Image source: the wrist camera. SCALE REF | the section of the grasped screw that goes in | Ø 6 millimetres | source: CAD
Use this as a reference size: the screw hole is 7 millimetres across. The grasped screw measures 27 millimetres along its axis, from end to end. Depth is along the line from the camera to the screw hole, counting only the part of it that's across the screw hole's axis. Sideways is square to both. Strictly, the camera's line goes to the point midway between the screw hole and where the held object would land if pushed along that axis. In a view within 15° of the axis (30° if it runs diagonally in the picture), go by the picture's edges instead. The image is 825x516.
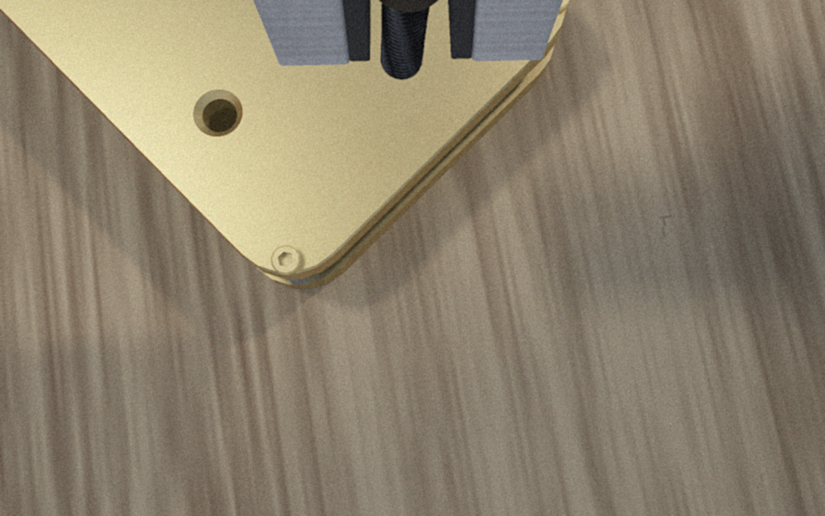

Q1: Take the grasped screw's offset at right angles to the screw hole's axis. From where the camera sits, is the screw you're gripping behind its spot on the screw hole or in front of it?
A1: In front
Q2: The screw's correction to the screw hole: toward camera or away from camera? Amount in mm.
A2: Away from camera, 22.2 mm.
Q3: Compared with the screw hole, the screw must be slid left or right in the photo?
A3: Left
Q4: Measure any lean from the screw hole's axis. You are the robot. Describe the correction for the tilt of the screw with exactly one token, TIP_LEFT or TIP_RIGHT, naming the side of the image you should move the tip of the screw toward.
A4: TIP_RIGHT
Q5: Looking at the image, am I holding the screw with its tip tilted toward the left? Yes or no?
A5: Yes
